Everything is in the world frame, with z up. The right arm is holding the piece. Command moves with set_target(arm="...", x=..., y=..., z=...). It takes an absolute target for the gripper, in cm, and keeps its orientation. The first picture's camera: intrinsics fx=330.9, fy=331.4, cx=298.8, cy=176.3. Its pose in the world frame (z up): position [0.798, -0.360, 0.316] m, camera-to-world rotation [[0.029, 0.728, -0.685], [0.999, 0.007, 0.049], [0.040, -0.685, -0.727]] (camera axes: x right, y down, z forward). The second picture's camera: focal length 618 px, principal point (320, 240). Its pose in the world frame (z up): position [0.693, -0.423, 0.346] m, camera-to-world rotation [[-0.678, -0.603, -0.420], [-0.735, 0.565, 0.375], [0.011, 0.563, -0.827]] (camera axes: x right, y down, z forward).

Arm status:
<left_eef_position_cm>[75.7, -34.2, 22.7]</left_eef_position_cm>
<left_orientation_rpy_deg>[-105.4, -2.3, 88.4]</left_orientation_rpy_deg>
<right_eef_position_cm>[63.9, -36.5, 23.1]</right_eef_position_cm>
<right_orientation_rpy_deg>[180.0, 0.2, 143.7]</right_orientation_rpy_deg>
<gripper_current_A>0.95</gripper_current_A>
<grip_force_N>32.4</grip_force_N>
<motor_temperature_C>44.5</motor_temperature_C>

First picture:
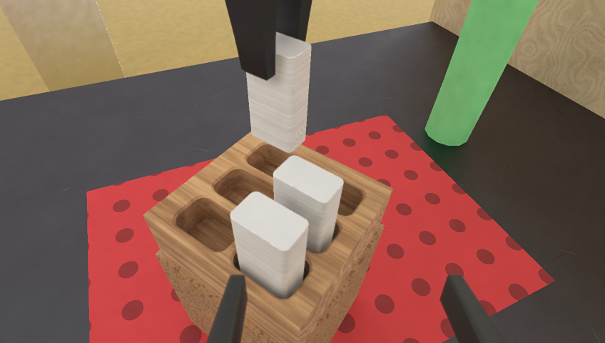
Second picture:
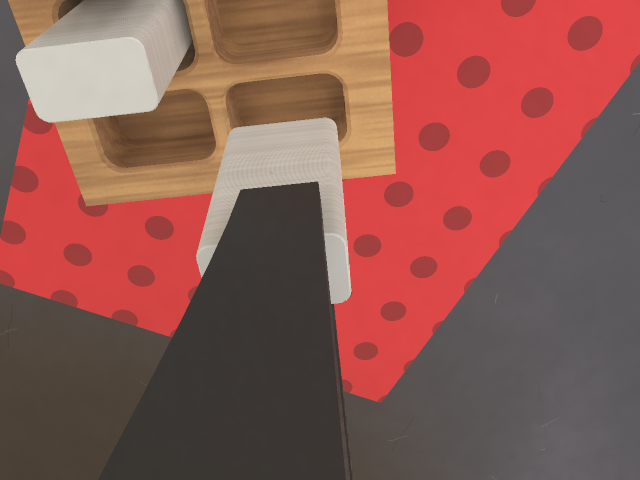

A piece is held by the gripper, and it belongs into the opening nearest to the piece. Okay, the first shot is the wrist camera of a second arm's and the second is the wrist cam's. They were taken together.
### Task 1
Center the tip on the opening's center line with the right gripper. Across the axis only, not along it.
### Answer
set_target(arm="right", x=64.1, y=-36.7, z=23.1)
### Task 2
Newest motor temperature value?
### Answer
44.5 C
